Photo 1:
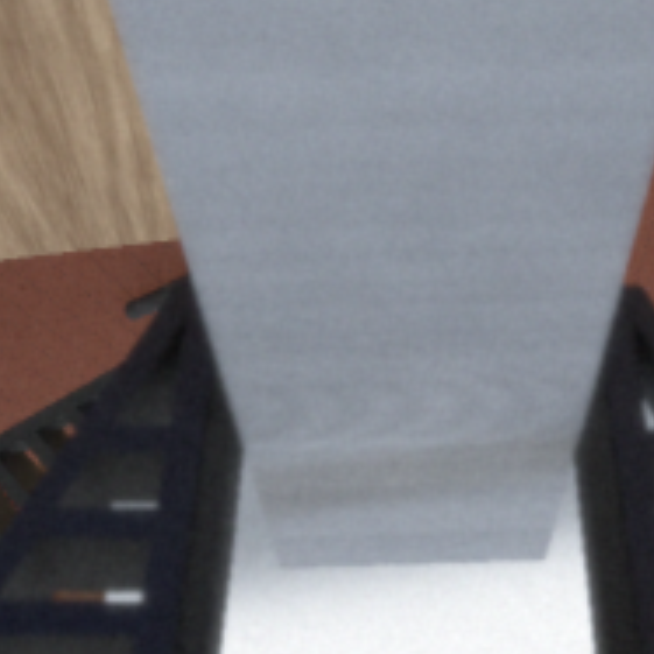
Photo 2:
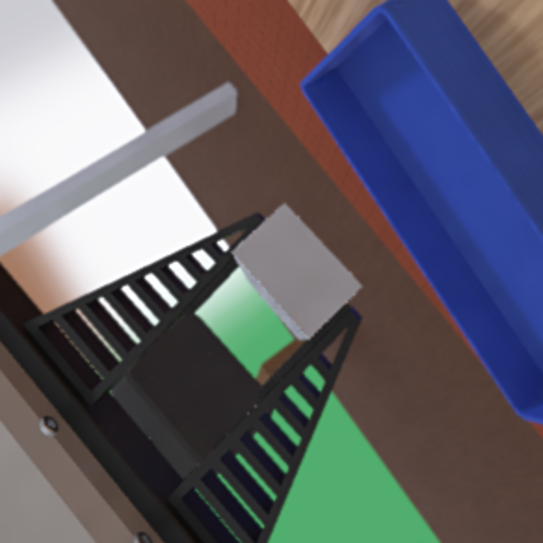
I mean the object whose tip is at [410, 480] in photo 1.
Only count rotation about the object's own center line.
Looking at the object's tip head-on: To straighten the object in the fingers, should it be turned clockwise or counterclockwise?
counterclockwise
